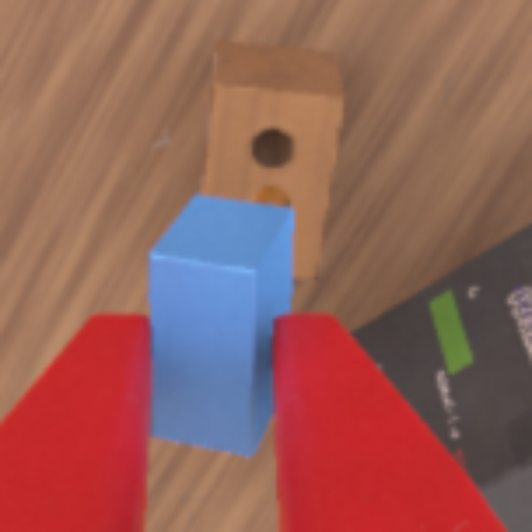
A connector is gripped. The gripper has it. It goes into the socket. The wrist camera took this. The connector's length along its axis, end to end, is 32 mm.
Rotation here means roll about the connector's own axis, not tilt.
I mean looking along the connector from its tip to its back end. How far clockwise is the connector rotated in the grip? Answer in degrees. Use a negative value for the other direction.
0
